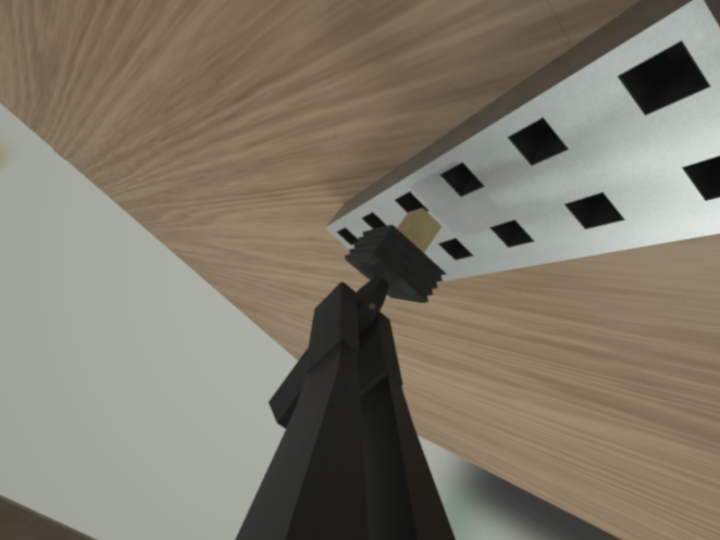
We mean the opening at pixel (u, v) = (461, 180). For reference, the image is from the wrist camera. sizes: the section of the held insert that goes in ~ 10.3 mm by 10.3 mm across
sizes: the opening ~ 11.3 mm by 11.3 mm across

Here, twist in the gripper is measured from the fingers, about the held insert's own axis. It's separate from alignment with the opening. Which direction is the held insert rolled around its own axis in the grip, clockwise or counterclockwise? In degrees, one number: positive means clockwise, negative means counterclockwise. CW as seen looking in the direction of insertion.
0
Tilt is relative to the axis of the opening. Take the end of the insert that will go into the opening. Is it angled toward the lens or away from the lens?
Toward the lens
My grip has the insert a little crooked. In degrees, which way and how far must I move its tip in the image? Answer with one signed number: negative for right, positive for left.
2°
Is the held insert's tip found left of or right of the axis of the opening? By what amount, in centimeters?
left, 0.38 cm
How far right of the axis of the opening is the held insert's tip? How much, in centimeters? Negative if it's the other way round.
-0.38
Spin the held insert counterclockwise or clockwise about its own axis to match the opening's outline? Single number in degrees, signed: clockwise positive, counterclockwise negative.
0
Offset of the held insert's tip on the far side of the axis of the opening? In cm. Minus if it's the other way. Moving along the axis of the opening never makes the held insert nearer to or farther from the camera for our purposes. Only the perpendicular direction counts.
1.12
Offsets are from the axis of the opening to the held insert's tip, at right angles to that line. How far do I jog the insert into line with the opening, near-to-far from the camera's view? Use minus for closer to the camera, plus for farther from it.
-11.2 mm
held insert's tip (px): [425, 218]
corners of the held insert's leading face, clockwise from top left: [409, 211], [423, 208], [441, 225], [427, 228]
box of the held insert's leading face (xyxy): [409, 208, 441, 228]
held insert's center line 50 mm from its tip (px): [347, 328]
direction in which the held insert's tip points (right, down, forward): [0.58, -0.78, 0.23]
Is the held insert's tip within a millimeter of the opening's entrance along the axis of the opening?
no
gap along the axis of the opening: 1.45 cm
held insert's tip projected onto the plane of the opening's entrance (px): [441, 192]
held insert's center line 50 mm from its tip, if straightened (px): [355, 327]
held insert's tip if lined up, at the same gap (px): [444, 207]
